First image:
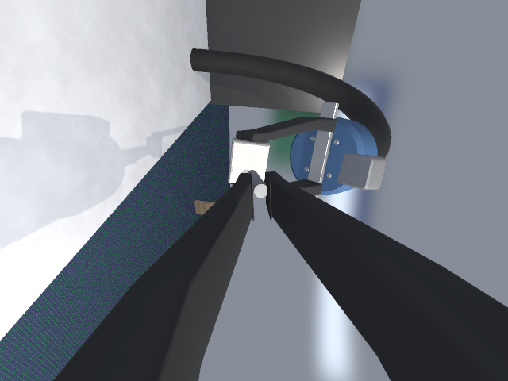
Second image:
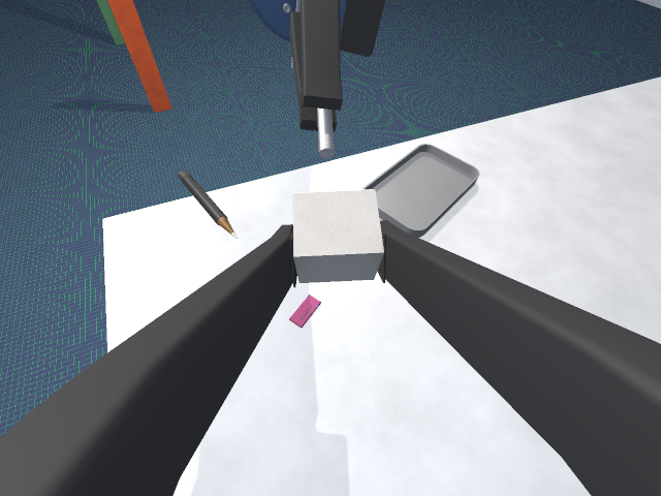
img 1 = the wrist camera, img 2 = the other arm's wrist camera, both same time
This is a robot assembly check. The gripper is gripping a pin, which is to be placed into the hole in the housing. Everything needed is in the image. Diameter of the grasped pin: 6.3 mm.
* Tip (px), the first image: x=252, y=175
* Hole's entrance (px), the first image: x=246, y=174
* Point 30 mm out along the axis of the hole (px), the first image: x=249, y=186
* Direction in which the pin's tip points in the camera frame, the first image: [-0.12, -0.28, 0.95]
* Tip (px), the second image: x=326, y=153
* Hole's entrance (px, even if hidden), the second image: x=314, y=210
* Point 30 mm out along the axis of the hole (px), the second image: x=312, y=149
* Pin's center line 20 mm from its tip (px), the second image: x=324, y=116
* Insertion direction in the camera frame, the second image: [0.05, 0.90, -0.44]
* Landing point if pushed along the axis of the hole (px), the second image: x=330, y=208
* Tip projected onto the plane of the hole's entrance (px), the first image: x=248, y=166
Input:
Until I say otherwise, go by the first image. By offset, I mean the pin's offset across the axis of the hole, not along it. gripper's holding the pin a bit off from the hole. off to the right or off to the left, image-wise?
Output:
to the right
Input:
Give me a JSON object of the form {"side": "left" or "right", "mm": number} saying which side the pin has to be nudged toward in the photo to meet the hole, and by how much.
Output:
{"side": "left", "mm": 1.7}
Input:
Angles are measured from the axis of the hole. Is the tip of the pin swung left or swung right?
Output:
It's swung left.
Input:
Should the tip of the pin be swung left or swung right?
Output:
It should be swung right.
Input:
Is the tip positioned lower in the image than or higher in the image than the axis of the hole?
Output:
Higher
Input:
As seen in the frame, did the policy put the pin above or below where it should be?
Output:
Above
